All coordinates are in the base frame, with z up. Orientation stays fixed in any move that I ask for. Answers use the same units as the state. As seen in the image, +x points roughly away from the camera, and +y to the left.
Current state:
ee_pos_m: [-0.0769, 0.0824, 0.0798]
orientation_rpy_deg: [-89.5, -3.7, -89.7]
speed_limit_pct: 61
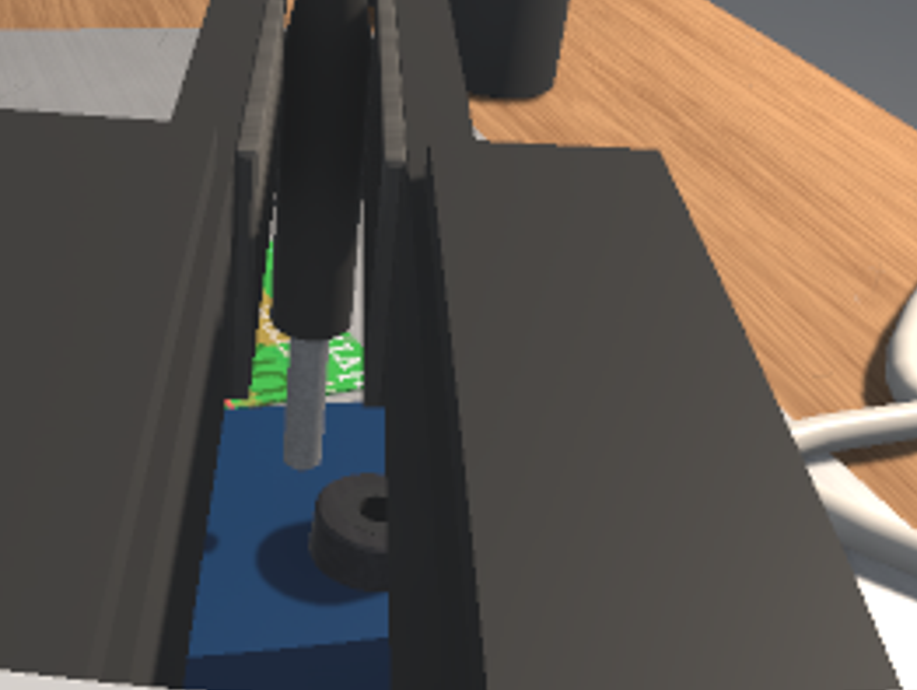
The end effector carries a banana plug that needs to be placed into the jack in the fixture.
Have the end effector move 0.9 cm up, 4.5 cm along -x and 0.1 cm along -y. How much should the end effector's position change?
[-0.0450, -0.0010, 0.0090]

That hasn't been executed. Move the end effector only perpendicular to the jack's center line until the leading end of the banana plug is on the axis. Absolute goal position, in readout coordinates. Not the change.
[-0.0799, 0.0738, 0.0798]
